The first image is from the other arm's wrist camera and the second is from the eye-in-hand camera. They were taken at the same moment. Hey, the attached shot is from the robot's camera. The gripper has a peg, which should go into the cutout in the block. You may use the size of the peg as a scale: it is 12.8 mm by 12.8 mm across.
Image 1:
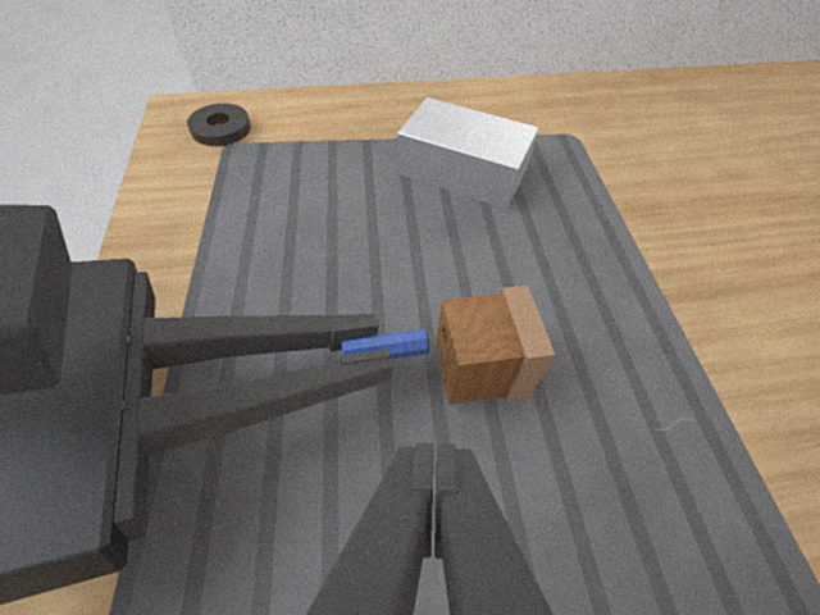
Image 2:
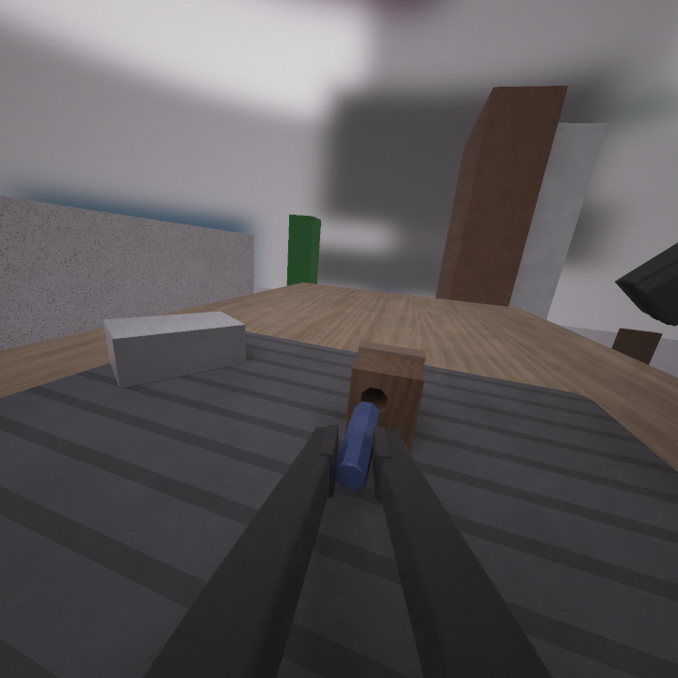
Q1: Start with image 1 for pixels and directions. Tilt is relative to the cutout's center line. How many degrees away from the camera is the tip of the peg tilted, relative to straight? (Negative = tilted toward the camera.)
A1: -3.0°
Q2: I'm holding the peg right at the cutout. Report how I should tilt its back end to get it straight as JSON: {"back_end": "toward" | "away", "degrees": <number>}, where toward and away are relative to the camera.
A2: {"back_end": "toward", "degrees": 3.0}
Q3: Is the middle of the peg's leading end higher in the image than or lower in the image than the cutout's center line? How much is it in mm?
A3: 0 mm
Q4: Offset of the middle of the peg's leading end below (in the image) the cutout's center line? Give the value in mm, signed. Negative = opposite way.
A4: 0
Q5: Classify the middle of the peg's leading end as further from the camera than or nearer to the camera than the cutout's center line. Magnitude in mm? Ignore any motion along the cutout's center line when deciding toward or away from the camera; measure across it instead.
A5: further, 3 mm
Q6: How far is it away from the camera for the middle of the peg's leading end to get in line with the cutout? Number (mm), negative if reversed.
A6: -3
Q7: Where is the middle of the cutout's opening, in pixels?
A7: [444, 340]
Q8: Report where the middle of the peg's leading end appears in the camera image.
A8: [427, 341]
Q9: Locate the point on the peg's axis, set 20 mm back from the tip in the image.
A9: [390, 346]
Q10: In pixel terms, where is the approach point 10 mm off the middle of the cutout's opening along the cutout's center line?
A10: [425, 342]
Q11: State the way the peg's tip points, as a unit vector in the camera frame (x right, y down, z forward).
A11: [0.99, -0.14, 0.07]
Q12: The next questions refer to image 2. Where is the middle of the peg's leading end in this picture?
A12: [367, 411]
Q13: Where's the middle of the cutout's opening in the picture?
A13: [373, 400]
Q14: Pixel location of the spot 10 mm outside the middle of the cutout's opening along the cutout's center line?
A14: [371, 409]
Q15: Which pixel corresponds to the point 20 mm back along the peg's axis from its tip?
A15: [360, 436]
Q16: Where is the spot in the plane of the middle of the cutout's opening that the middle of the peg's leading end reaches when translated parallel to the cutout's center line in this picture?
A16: [369, 404]
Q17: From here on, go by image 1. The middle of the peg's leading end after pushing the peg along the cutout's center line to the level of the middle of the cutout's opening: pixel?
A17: [443, 339]
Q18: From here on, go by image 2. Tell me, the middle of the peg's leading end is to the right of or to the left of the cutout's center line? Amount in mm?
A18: left, 2 mm
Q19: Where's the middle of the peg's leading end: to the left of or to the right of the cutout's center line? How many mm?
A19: left, 2 mm
